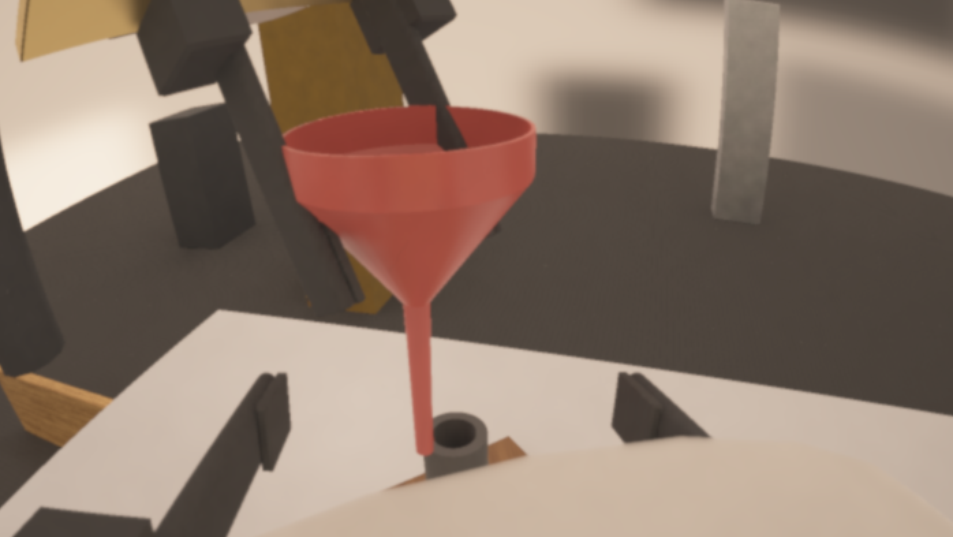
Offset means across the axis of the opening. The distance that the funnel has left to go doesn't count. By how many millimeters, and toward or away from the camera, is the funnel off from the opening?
9 mm toward the camera.
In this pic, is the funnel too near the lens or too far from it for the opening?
Too near
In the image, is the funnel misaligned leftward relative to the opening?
Yes
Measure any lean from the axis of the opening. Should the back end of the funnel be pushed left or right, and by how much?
Left, 2°
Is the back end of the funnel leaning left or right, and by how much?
Right, 2°
